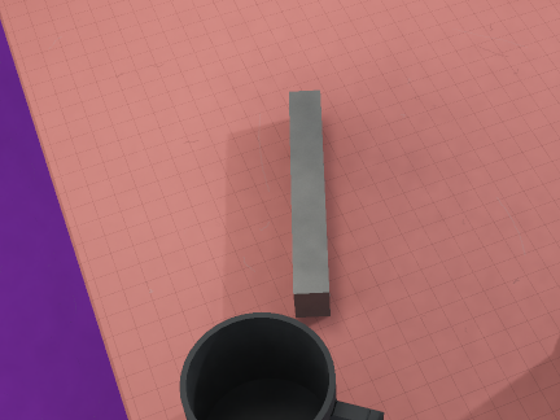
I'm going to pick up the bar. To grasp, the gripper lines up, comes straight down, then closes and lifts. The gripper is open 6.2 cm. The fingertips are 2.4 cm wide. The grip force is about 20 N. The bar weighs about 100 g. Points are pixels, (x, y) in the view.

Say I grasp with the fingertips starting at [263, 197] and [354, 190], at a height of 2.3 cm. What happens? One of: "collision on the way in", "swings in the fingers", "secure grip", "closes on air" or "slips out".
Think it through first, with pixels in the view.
Way in: clear.
The fingers overlap it by 0.7 cm from their tips.
Width at the pads: 2.2 cm
Once gripped, the pads press on it head-on.
Weight: about 100 g
Center of mass: [308, 198], 0.2 cm horizontally from the middle of where it's gripped
The pads can hold that.
Answer: secure grip
